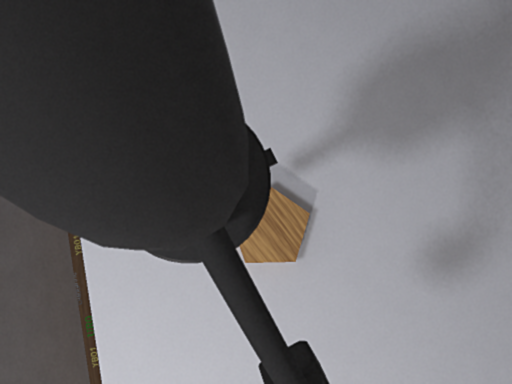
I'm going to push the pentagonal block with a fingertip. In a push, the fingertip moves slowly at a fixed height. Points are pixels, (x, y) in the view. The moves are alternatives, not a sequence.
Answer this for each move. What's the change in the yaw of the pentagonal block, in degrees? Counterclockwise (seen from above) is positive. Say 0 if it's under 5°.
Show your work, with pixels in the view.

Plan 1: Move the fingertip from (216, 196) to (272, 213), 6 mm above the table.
Center of mass: (269, 227)
Looking along the push, its line passes 14 mm left of the center of mass.
Pushing on the left turns it clockwise.
Answer: -17

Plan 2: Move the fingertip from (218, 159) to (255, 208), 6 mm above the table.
Center of mass: (269, 227)
Looking along the push, its line passes 1 mm left of the center of mass.
That leaves almost no lever to turn it.
Answer: 0

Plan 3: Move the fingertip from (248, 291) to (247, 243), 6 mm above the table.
Center of mass: (269, 227)
Looking along the push, its line passes 21 mm left of the center of mass.
Pushing on the left turns it clockwise.
Answer: -21

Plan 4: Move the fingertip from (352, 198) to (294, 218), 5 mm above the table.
Center of mass: (269, 227)
The line of the push goes through the center of mass.
That leaves almost no lever to turn it.
Answer: 0

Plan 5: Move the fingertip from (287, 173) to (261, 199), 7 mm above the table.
Center of mass: (269, 227)
Looking along the push, its line passes 25 mm right of the center of mass.
Pushing on the right turns it counterclockwise.
Answer: 22

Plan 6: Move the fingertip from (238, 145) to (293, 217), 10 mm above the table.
Center of mass: (269, 227)
Looking along the push, its line passes 24 mm left of the center of mass.
Pushing on the left turns it clockwise.
Answer: -42

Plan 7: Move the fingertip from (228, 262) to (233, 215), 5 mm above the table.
Center of mass: (269, 227)
Looking along the push, its line passes 36 mm left of the center of mass.
Pushing on the left turns it clockwise.
Answer: -16

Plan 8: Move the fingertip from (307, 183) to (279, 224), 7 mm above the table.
Center of mass: (269, 227)
Looking along the push, its line passes 6 mm left of the center of mass.
Pushing on the left turns it clockwise.
Answer: -16
